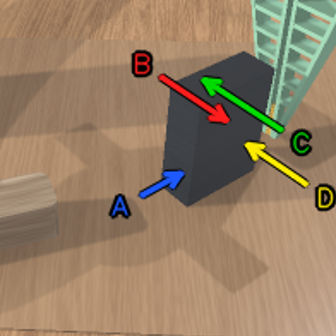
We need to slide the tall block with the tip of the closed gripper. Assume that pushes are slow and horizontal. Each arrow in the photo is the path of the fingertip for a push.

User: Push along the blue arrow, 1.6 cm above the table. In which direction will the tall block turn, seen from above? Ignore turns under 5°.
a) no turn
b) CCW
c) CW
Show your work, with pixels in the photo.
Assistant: The push goes from [142, 195] to [180, 173].
In the photo, it goes mostly right.
The center of mass is at [215, 129]. Projected to the push's height, it's at [211, 157].
The push's line passes through the center of mass.
Pushing right, through the center of mass, slides it with almost no turn.
Answer: a
